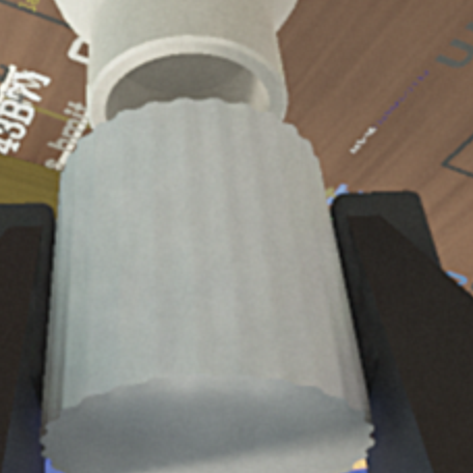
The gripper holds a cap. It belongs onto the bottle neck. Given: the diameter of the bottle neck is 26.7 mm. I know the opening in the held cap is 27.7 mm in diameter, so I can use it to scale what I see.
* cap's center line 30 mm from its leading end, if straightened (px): (206, 440)
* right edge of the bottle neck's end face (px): (283, 105)
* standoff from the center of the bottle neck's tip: 12.0 mm
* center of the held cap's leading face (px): (189, 185)
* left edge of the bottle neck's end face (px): (91, 117)
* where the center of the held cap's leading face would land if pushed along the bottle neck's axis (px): (184, 111)
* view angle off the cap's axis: 53.4°
